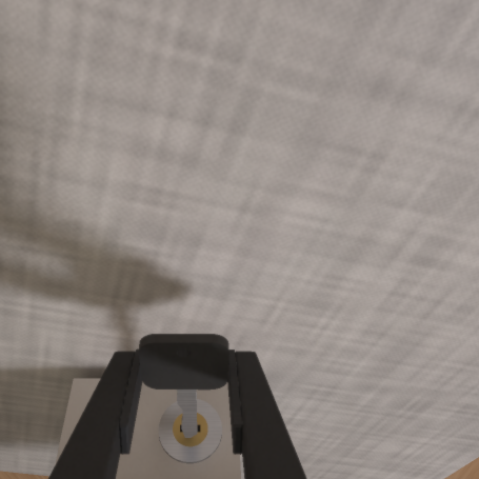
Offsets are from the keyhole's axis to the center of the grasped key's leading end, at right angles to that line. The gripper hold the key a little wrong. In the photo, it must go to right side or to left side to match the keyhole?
Right side
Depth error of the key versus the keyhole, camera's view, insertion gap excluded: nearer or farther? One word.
nearer
